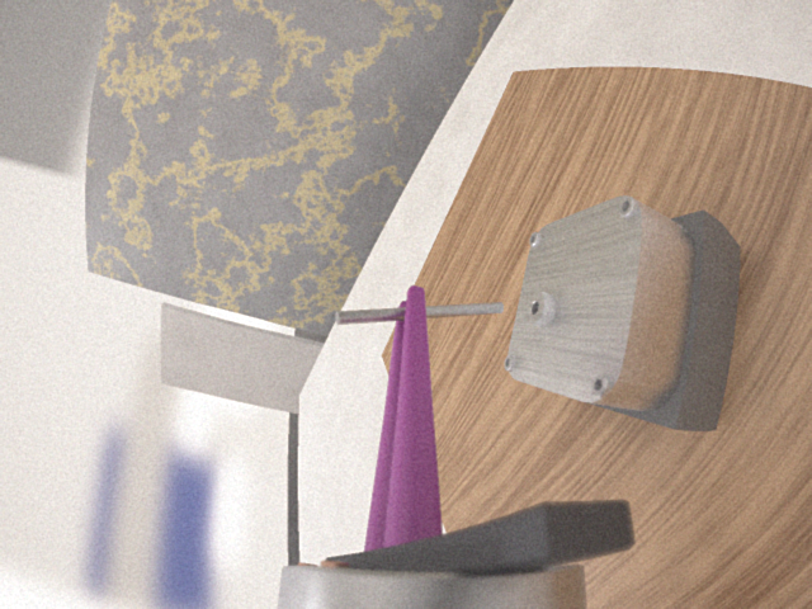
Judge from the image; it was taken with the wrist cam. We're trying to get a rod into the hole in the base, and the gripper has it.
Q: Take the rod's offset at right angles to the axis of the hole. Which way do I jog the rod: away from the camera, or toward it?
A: toward
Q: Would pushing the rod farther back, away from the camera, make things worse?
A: Yes
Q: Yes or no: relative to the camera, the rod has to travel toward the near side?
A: Yes
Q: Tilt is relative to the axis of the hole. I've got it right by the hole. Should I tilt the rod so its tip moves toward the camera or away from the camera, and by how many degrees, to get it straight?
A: Tip toward the camera, 16°
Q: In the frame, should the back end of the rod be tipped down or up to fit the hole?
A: up
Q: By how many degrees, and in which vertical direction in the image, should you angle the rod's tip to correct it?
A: 15° down
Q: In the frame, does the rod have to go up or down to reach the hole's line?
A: It has to go up in the frame.
